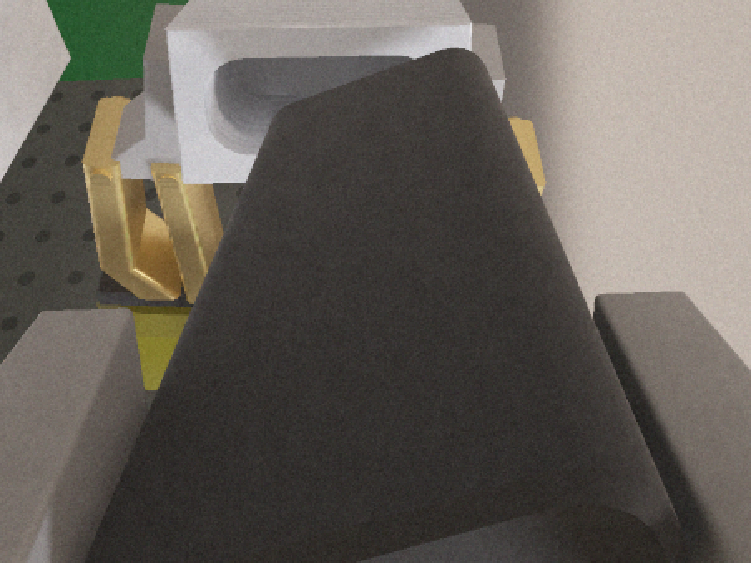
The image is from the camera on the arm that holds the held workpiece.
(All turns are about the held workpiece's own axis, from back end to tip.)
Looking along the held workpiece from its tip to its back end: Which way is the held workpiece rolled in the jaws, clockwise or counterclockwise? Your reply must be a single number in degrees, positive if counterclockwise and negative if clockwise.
-19
